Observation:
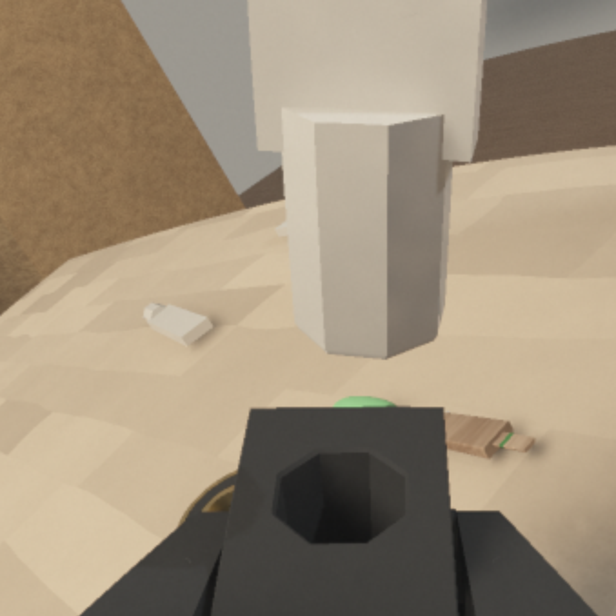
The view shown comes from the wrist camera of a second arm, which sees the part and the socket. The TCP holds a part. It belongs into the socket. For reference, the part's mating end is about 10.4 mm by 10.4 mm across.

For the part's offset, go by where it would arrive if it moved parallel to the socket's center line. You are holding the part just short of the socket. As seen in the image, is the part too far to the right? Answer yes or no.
Yes
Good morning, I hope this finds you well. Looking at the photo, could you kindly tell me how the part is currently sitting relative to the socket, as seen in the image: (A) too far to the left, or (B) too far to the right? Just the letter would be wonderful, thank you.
B
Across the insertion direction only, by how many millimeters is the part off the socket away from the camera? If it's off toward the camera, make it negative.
-2.6 mm
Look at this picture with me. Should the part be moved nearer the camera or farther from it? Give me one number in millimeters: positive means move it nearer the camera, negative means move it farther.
-2.6 mm
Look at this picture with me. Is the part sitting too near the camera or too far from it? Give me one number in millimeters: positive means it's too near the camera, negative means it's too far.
+2.6 mm
